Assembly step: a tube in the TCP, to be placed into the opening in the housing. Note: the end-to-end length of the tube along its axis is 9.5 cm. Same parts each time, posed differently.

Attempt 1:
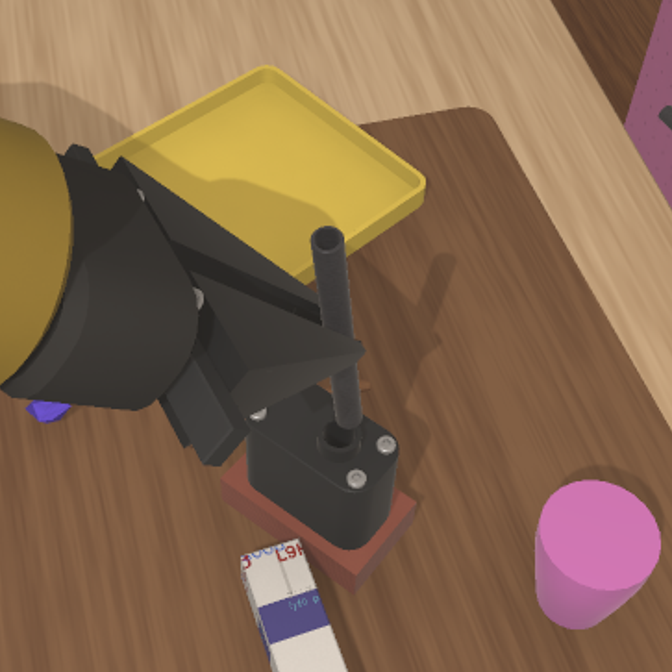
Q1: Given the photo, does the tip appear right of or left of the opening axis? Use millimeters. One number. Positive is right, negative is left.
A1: 2.6
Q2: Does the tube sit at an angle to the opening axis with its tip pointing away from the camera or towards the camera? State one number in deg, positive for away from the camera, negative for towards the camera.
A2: 6.8
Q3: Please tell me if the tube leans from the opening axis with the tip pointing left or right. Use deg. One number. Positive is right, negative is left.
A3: 5.5
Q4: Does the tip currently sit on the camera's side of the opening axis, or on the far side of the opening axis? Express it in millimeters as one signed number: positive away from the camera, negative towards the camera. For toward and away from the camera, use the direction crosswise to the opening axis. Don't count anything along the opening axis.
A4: 2.8
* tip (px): (349, 417)

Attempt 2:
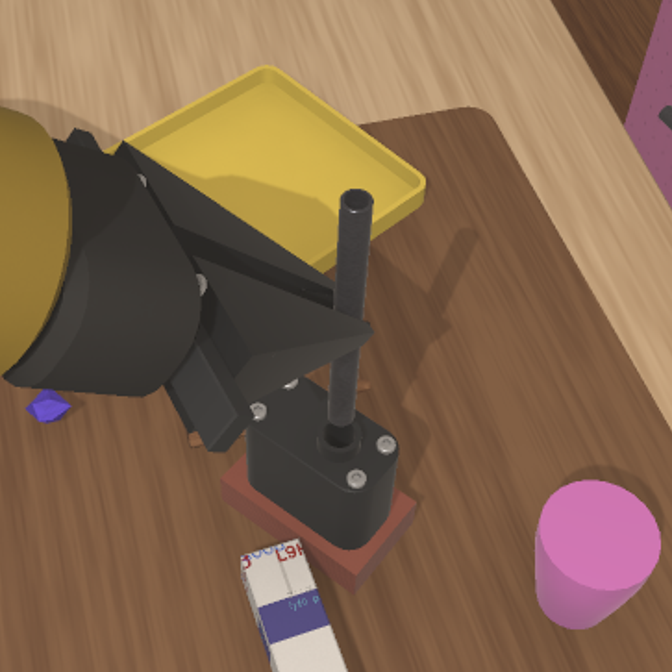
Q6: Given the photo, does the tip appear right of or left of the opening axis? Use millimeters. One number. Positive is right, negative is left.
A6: 0.0
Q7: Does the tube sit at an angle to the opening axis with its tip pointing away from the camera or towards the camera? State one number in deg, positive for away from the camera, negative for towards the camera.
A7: 0.0
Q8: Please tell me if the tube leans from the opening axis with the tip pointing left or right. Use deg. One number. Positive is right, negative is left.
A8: 0.0
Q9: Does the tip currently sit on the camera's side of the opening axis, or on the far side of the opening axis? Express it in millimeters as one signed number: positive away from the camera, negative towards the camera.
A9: 0.0
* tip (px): (340, 415)

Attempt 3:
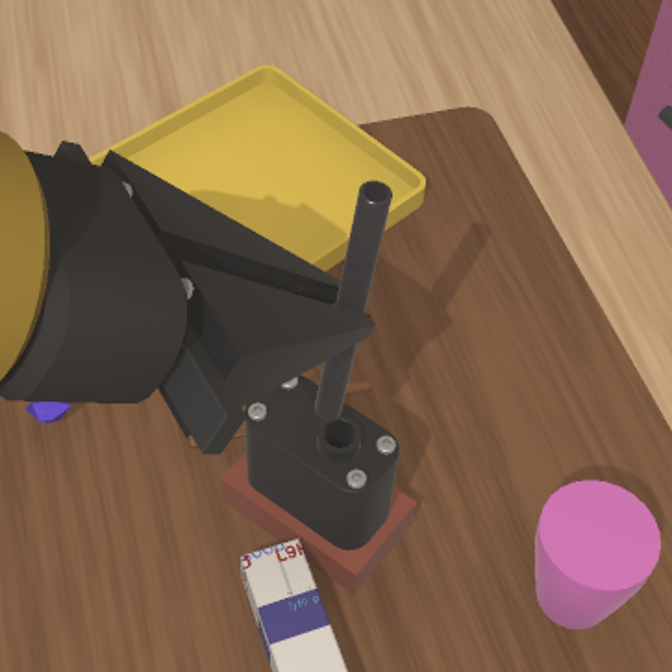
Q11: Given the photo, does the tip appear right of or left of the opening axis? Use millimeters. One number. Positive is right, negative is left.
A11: -4.1
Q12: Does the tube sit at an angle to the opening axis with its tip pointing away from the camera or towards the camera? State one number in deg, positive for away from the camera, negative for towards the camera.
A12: -0.8
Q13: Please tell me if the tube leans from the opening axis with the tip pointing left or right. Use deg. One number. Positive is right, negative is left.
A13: -5.2
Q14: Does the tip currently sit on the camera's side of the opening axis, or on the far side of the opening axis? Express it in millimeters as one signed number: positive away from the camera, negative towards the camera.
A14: 0.8
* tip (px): (328, 409)

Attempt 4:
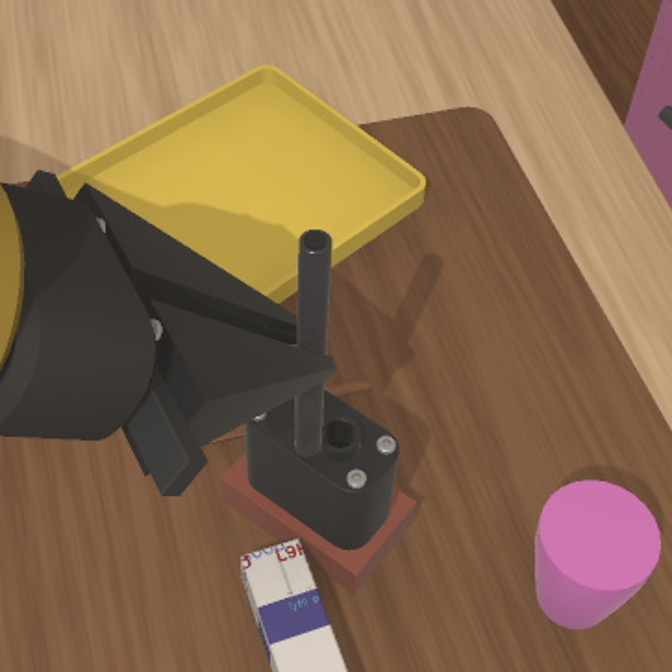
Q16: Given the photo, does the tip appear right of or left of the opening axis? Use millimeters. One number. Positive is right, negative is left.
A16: -9.7
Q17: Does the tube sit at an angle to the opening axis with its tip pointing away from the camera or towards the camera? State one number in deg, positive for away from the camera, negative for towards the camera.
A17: 0.0
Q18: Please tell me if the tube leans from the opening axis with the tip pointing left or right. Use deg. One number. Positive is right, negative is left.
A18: 0.0
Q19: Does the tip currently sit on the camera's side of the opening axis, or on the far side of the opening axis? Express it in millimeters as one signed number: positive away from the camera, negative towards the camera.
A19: -5.1
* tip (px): (308, 445)

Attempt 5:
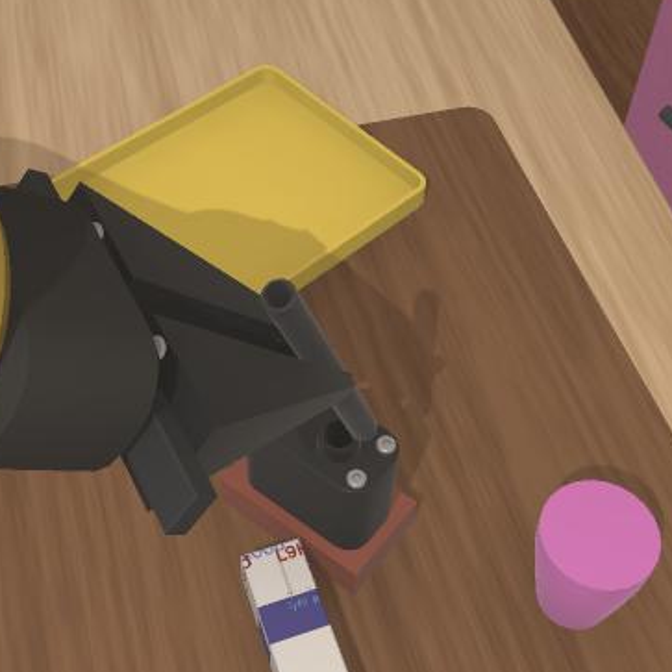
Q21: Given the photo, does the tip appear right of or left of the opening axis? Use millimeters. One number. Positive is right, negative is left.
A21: 7.4
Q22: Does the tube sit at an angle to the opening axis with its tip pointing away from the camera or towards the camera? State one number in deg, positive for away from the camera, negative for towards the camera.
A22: 15.9
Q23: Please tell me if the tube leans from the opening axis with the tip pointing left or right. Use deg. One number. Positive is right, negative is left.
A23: 13.8
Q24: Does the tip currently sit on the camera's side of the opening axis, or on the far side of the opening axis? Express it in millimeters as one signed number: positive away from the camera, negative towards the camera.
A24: -11.1
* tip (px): (364, 427)

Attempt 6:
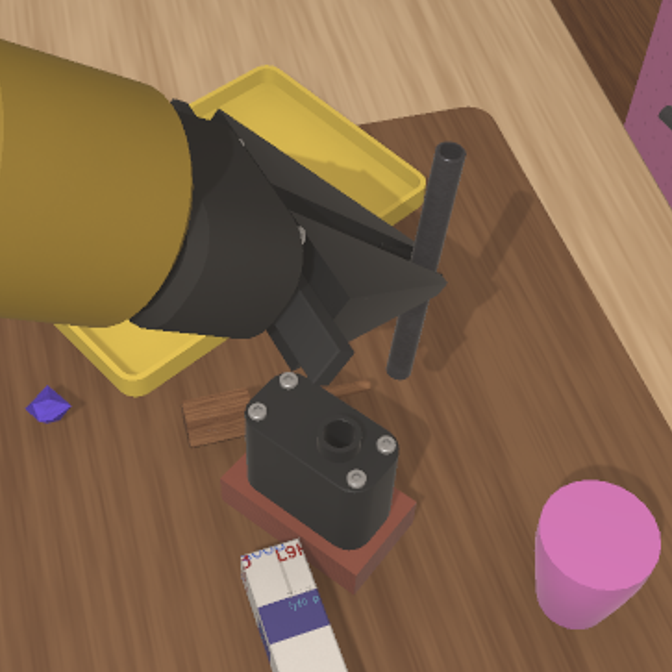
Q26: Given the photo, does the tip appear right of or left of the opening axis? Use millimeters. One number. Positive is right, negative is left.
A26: 16.9
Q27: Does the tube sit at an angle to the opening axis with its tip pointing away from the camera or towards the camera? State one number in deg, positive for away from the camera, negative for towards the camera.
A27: -2.9
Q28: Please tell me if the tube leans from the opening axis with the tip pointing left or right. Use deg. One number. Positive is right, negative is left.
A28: -3.8
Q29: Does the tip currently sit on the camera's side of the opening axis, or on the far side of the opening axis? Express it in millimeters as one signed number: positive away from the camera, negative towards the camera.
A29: 25.7
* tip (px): (398, 370)

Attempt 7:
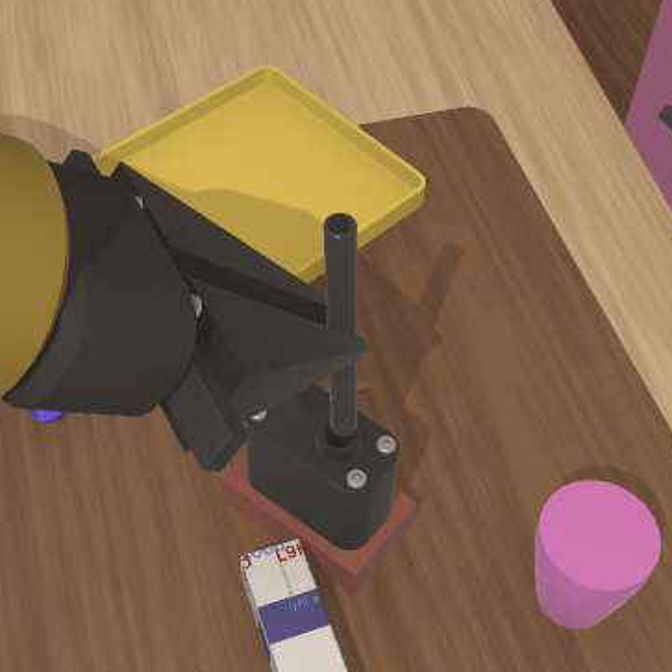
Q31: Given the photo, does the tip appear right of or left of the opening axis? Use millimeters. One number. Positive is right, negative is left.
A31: 1.3
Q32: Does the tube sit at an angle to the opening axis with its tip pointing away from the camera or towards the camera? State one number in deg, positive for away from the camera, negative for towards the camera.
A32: 2.0
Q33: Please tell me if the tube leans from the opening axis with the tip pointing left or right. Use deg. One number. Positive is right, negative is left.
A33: 3.0
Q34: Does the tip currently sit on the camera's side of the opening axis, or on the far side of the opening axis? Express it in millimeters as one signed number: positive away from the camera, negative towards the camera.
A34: 0.8
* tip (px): (344, 424)

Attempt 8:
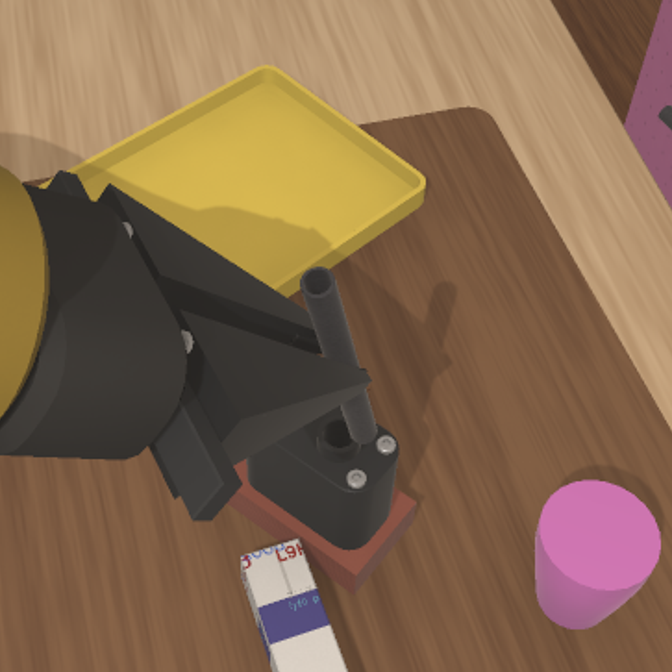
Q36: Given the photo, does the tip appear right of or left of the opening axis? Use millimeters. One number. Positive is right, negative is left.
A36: 7.4
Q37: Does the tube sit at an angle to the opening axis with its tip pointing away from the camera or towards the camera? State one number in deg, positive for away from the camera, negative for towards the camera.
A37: 12.3
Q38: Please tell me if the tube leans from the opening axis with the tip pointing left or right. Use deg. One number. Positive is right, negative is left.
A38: 8.8
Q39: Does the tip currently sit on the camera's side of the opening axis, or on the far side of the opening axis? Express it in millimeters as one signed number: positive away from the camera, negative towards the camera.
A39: -6.6
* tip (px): (363, 431)
